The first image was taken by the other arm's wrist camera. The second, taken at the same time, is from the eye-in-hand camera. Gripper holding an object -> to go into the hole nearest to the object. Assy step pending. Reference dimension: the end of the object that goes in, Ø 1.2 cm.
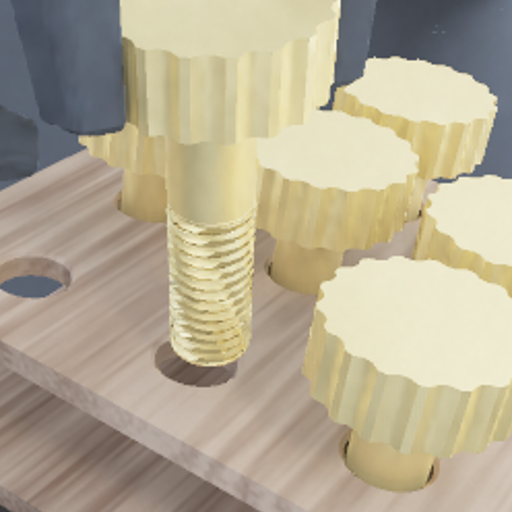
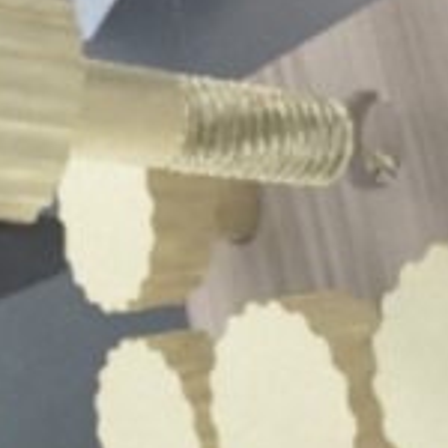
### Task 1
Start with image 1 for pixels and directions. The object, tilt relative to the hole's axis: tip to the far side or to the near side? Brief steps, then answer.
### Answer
If it were straight, the object would be seen about 54° from end-on
It's seen about 47° from end-on
Its rear end leans 54 - 47 = 7° to the near side, so its tip points to the far side
So: Far side

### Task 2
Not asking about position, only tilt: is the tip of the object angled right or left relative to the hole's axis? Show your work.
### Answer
Tip at (210, 340)
50 mm back along its center line: (212, 23)
If it were straight, that would be at (258, 3)
The difference has a component of 42.2 px left
At about 8.5 px/mm, that's 42.2 / 8.5 = 5.0 mm
Its rear end leans asin(5.0 / 50) = 6° that way, so its tip points right
So: Right

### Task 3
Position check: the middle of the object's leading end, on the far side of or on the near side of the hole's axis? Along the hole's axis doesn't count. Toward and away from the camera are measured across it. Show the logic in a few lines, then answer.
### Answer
Image 1: tip at (210, 340), hole at (196, 357)
Image 2: tip at (327, 142), hole at (367, 141)
Let g be the gap along the axis, d the offset away from image 1's camera, and s the offset to the right in image 1
s ≈ 1.7 mm
In image 1 it looks 2.7 mm out along the axis: 0.8 g + 0.6 d = 2.7
In image 2 it looks 5.3 mm out along the axis: 0.75 g - 0.45 d + 0.48 s = 5.3
Solving: g = 4.8 mm, d = -1.9 mm
So: Near side
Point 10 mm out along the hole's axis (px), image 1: (204, 302)
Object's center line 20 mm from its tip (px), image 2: (199, 125)
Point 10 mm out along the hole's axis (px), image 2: (308, 146)
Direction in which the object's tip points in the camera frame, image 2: [0.84, 0.16, 0.52]
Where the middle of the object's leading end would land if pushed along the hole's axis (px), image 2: (355, 140)
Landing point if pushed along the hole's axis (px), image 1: (206, 366)

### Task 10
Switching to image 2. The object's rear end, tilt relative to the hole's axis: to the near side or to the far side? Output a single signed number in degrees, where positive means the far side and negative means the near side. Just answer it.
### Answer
1

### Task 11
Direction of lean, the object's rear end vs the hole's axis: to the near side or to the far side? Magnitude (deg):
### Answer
1 deg to the far side
